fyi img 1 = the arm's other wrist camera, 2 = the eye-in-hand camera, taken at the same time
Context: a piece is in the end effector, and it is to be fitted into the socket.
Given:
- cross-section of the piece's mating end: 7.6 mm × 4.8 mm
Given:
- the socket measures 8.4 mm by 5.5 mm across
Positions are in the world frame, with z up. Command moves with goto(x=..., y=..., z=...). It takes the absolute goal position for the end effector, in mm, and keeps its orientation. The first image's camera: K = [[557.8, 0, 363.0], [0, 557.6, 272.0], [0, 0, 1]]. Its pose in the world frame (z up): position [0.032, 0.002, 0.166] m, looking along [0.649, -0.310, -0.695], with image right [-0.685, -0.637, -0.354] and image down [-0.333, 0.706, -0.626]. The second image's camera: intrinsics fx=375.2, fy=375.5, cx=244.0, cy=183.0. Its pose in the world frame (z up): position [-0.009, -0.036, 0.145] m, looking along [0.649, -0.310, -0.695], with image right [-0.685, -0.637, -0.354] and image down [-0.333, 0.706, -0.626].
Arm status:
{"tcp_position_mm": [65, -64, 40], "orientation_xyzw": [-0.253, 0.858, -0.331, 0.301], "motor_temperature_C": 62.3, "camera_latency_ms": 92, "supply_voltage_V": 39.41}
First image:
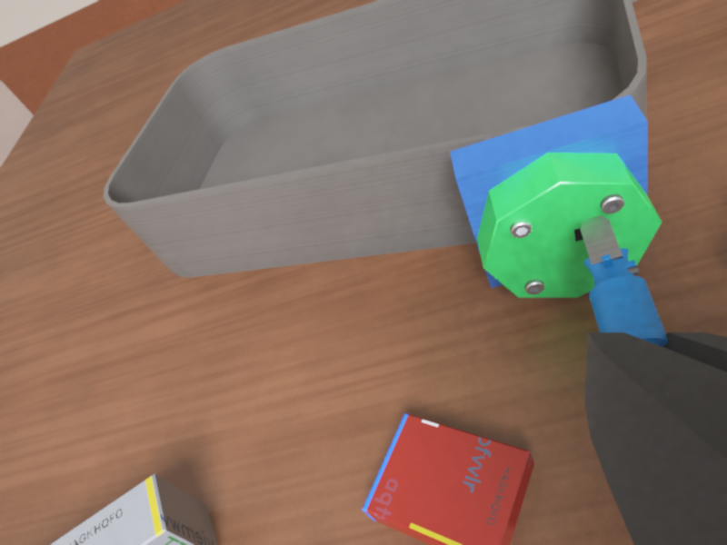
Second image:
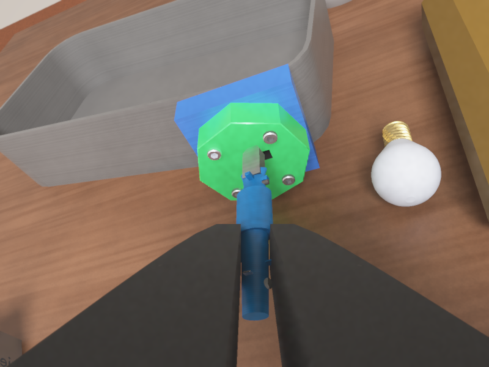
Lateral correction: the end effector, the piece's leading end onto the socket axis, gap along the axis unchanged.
goto(x=65, y=-64, z=28)
